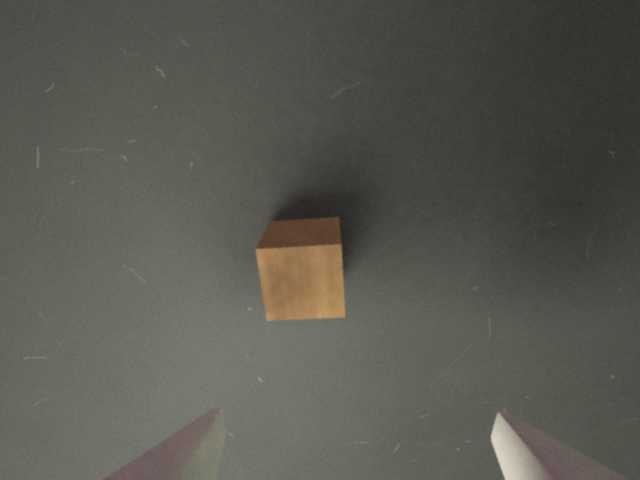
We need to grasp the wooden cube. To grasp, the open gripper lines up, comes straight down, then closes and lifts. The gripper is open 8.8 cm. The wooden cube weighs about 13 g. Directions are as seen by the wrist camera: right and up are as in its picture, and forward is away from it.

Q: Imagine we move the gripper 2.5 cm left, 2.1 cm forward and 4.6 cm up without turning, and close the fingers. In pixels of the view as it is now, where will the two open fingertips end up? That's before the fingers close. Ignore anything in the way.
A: [177, 273] and [402, 274]

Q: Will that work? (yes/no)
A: yes

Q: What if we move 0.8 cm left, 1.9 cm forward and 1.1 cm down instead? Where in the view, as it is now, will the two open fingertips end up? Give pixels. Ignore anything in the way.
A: [217, 421] and [446, 425]

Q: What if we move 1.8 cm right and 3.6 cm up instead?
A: [278, 310] and [549, 312]

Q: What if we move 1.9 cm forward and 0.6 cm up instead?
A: [238, 379] and [468, 382]

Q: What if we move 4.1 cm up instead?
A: [224, 295] and [493, 297]

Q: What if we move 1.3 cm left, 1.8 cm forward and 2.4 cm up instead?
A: [204, 333] and [435, 335]

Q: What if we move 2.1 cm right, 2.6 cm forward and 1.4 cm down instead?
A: [292, 420] and [512, 423]
